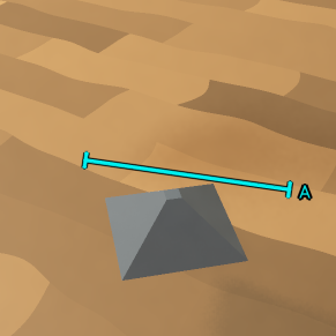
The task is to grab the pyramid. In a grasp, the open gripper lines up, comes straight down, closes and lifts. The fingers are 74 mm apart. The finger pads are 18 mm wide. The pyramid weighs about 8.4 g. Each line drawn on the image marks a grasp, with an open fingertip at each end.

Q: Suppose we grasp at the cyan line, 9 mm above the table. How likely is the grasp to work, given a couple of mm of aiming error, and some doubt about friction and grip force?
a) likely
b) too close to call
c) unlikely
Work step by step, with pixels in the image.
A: Open fingertips: (85, 160) and (289, 189)
Way in: clear.
The fingers overlap it by 2 mm from their tips.
They meet a corner or a slope.
That's too steep for friction to hold.
Answer: c
